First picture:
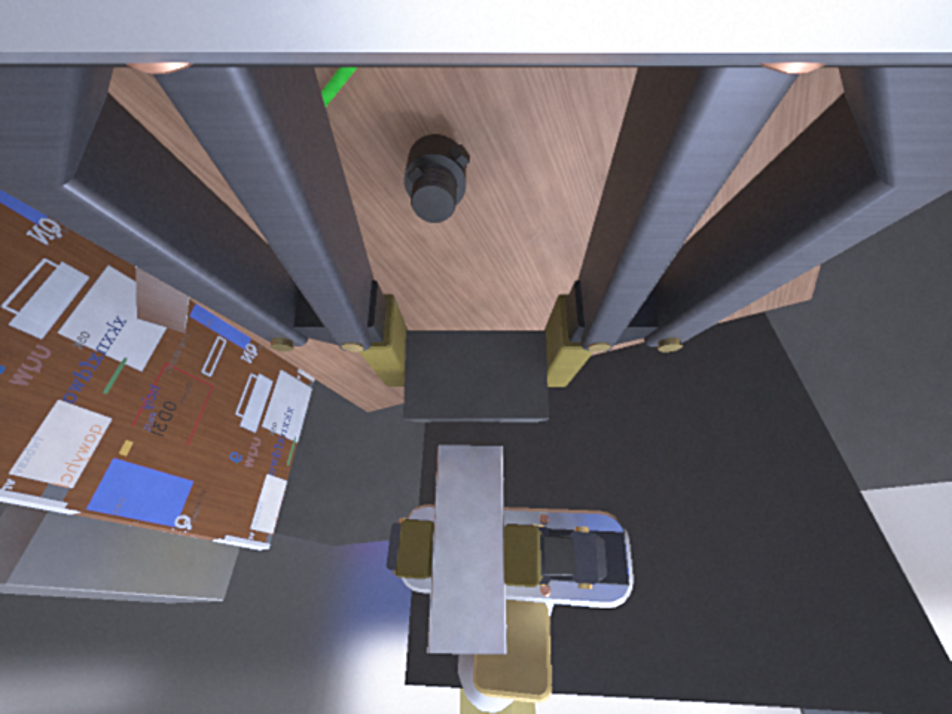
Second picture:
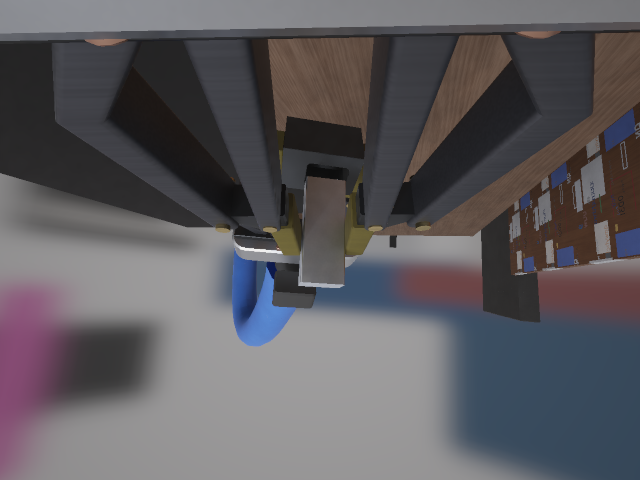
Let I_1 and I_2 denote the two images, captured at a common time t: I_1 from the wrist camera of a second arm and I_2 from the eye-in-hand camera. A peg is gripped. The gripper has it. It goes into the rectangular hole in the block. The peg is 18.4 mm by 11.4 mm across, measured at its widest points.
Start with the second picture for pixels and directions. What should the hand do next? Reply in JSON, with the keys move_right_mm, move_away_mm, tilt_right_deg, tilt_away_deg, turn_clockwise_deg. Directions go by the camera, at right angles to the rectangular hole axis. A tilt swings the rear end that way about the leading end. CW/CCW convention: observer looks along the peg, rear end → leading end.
{"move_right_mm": 1.0, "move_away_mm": 3.4, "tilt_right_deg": 3, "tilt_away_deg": -15, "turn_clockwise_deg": 0}
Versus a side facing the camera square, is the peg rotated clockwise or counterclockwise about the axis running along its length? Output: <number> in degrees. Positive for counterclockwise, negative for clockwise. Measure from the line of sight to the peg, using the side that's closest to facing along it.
-9
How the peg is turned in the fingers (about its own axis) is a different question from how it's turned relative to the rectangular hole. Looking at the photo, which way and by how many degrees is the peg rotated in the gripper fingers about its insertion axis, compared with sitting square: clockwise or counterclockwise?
clockwise, 10°
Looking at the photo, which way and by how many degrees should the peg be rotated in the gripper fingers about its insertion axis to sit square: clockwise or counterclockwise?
counterclockwise, 10°
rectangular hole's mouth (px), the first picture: (464, 420)
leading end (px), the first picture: (470, 450)
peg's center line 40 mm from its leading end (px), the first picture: (468, 608)
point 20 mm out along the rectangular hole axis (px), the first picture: (464, 491)
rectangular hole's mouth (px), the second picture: (326, 176)
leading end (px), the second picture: (324, 184)
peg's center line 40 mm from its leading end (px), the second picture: (321, 266)
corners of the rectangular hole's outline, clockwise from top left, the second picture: (307, 163), (350, 169), (343, 188), (304, 183)
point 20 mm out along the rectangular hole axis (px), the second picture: (327, 207)
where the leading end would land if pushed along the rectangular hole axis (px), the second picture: (324, 171)
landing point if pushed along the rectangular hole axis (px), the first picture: (470, 421)
